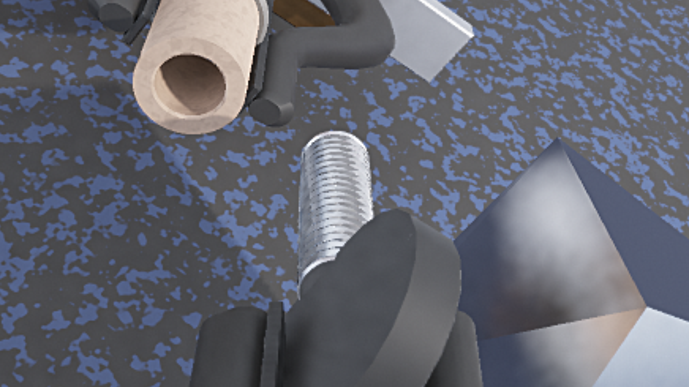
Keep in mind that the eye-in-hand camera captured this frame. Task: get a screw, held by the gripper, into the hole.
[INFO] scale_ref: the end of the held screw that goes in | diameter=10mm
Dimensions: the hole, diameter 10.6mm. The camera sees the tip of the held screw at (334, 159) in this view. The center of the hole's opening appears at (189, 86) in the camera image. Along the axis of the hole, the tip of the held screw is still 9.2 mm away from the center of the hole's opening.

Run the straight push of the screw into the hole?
No. Swing the screw's tail end 5 degrees to the far side, pivoting on its leading end. Shift the screw 22.4 mm left and 2.9 mm to the near side. Then slide it straight in.
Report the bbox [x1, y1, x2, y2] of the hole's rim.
[153, 55, 225, 117]
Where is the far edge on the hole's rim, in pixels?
(186, 116)
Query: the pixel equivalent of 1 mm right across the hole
6.8
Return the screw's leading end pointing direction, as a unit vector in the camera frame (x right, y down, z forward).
[-0.05, -0.40, 0.92]
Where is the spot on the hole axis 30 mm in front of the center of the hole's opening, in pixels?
(154, 210)
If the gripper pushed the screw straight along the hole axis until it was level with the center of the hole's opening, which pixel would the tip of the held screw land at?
(336, 124)
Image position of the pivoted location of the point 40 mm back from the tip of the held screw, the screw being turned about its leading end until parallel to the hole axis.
(327, 365)
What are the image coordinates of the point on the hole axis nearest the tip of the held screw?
(180, 120)
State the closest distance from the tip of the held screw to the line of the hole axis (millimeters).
22.6 mm
